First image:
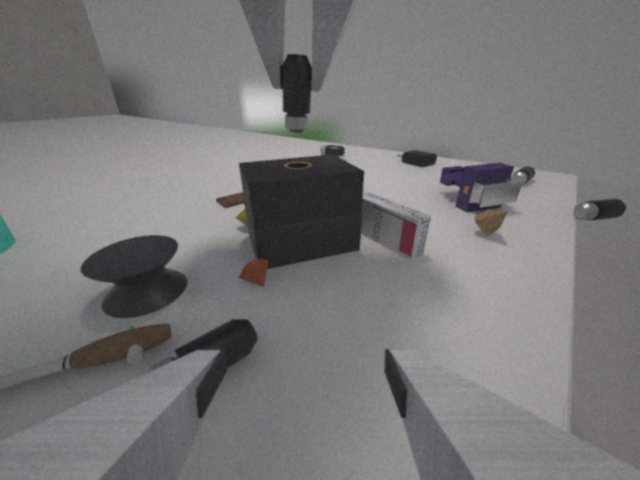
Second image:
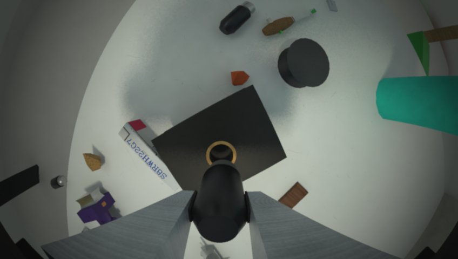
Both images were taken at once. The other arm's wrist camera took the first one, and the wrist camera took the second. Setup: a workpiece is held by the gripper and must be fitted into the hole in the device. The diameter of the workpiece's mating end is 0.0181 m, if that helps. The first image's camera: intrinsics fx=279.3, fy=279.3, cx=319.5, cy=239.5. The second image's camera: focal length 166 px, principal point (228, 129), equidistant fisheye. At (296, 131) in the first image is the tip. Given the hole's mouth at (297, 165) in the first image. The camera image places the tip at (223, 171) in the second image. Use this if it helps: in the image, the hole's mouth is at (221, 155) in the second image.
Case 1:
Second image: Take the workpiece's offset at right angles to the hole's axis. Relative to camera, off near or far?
Far
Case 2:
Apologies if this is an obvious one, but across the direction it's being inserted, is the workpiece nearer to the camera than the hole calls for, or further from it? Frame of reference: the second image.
further
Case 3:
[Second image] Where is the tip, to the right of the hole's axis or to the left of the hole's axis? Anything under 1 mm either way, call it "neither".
neither
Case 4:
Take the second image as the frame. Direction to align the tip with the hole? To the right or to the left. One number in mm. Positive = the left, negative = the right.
0.3
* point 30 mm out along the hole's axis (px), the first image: (296, 126)
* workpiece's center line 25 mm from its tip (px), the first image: (296, 96)
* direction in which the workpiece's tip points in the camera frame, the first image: [-0.06, 0.87, 0.50]
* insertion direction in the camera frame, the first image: [0.01, 0.87, 0.49]
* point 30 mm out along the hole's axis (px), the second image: (222, 171)
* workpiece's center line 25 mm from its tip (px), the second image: (221, 192)
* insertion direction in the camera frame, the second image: [-0.07, -0.16, 0.98]
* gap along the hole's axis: 26.4 mm
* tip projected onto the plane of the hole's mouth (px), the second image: (221, 157)
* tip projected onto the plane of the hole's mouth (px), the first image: (297, 164)
